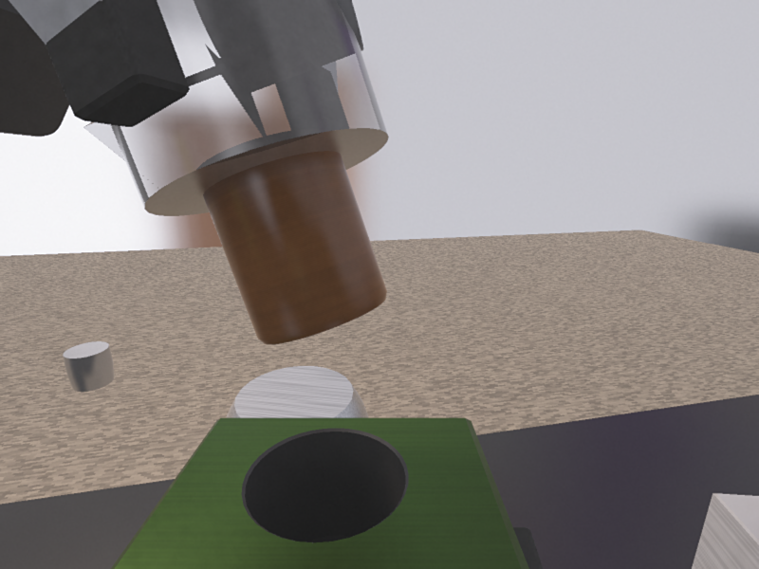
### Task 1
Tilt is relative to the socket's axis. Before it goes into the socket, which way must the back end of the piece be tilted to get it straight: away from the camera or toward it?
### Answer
The back end must be tilted 7.9° toward the camera.
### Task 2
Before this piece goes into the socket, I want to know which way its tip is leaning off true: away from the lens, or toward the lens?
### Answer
Toward the lens
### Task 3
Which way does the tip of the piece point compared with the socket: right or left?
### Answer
Right
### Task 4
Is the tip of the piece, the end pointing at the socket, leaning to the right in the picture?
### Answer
Yes
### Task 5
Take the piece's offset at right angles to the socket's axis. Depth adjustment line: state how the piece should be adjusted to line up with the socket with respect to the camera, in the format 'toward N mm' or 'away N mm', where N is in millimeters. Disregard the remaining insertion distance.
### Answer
toward 6.4 mm
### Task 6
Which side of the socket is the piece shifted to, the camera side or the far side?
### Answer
The far side, 6.4 mm.
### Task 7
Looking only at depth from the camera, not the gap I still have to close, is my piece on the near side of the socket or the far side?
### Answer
It's on the far side.
